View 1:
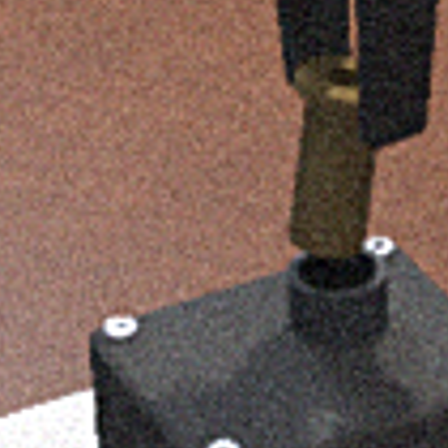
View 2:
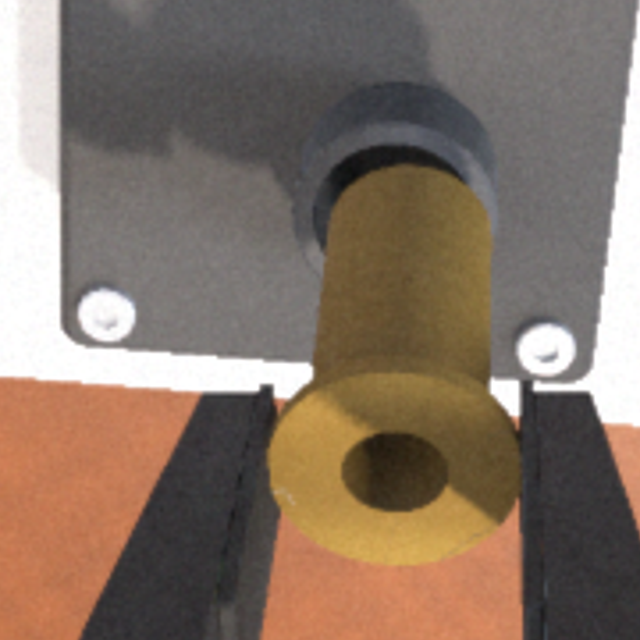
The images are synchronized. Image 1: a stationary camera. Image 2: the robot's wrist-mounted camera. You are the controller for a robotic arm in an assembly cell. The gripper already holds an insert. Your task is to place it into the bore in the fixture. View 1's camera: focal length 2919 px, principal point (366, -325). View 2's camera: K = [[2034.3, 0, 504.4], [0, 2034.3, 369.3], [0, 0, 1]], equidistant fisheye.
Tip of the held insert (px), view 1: (326, 238)
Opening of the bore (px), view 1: (337, 268)
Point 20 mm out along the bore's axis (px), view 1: (334, 176)
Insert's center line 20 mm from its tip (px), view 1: (338, 142)
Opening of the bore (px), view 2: (394, 219)
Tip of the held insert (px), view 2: (410, 234)
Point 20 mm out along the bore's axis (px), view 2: (385, 315)
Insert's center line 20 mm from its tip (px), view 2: (401, 369)
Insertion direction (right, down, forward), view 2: [-0.01, -0.48, 0.88]
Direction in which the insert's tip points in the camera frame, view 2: [0.00, -0.62, 0.78]
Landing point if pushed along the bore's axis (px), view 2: (412, 207)
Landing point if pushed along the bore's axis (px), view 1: (327, 266)
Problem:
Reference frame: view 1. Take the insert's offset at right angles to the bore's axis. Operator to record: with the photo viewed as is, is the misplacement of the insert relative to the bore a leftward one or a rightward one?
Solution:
Leftward
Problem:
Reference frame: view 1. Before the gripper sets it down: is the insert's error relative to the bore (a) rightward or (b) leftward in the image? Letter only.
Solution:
b
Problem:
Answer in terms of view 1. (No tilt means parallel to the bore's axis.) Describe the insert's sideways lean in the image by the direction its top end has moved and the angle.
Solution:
Right, 8°
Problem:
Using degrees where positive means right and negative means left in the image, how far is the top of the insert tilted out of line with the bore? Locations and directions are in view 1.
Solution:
8°
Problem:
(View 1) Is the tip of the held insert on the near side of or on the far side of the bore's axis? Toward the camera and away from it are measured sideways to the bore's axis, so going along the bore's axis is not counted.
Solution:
Far side
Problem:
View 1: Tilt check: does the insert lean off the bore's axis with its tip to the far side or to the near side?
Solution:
Near side
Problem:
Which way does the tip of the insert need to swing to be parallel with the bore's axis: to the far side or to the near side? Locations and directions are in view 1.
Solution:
Far side
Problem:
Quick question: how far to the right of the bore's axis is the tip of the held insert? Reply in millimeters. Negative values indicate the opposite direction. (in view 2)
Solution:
2
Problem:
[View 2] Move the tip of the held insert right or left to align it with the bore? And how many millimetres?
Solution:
2 mm left
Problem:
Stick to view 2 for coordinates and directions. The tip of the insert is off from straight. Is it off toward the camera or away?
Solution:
toward
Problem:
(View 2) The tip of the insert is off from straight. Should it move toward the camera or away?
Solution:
away
